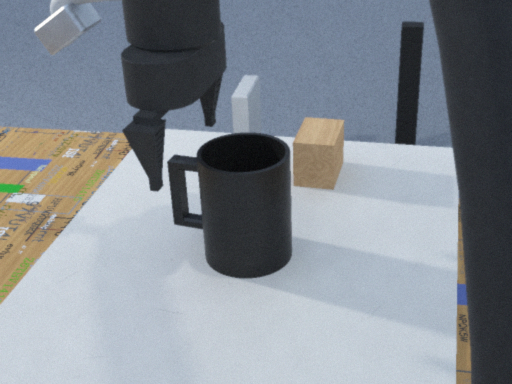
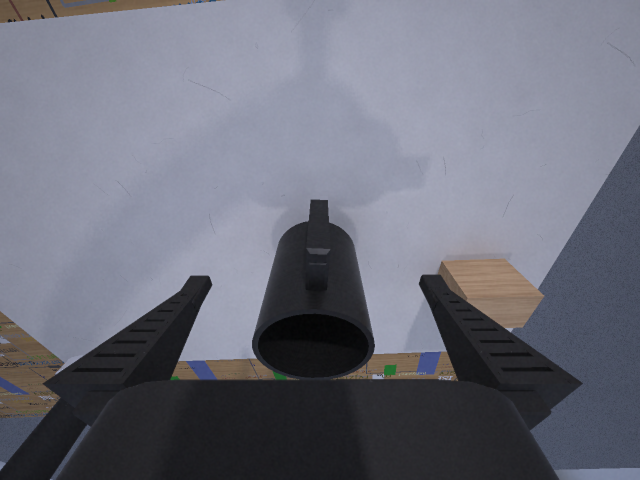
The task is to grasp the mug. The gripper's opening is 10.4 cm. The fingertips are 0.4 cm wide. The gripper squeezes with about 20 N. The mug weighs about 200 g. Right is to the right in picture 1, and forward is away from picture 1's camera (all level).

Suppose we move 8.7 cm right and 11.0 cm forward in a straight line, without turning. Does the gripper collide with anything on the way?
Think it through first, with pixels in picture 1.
Path of the gripper's tip: (185, 153) to (290, 96)
Height above the table: 8.5 cm to 8.5 cm
After 3.7 cm, a finger hits the mug at (197, 157).
Answer: Yes
